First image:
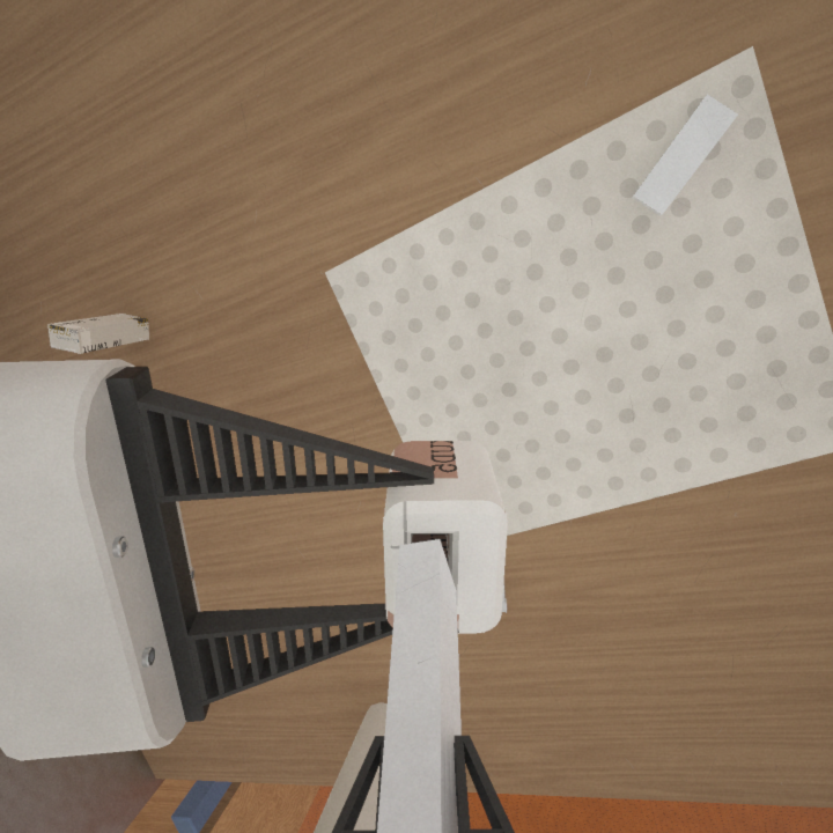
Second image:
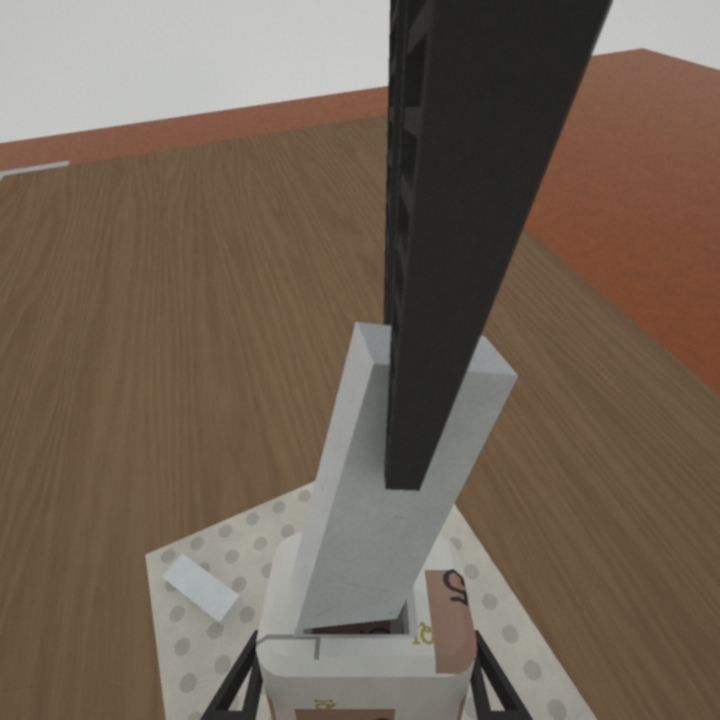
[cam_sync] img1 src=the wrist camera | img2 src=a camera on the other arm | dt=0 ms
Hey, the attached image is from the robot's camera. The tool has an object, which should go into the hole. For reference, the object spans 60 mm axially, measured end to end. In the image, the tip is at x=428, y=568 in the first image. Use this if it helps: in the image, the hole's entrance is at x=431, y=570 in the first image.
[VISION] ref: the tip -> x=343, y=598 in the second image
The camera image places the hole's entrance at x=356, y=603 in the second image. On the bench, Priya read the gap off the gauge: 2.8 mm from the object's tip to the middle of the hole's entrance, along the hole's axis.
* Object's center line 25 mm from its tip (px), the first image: x=427, y=659
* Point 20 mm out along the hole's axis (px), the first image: x=433, y=624
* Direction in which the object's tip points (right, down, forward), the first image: [0.02, -0.57, 0.82]
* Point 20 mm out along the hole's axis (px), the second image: x=355, y=538
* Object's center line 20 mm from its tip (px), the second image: x=366, y=536
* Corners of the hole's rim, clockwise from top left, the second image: x=308, y=578, x=405, y=578, x=410, y=630, x=302, y=630
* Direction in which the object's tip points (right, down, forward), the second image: [-0.23, 0.83, 0.51]
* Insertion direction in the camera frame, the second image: [0.00, 0.86, 0.50]
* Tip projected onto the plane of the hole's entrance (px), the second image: x=343, y=606
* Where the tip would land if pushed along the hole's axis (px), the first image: x=428, y=561
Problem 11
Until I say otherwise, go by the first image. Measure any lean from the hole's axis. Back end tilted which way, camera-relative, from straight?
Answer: Away from the camera.
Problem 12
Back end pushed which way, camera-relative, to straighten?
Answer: Toward the camera.
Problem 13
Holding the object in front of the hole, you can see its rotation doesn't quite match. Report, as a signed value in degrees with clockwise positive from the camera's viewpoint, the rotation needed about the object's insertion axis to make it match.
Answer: +13 degrees
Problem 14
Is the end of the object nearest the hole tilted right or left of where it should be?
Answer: right
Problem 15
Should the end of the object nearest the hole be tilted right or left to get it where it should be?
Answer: left
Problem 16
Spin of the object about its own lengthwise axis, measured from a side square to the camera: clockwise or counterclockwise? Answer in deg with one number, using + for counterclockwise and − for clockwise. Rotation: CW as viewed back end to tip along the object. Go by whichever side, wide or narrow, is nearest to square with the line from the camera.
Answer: 14
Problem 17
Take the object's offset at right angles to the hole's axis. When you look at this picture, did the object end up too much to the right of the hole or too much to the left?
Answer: left
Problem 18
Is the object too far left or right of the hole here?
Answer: left
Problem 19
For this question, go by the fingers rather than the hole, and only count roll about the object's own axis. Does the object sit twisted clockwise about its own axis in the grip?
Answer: No
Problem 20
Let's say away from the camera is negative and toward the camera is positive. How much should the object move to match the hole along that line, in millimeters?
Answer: -2.7 mm
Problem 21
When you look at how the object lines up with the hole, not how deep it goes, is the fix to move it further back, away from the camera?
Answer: Yes
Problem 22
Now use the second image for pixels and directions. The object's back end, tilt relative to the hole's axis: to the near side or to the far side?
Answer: Near side
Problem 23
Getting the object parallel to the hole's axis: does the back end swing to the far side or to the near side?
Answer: Far side
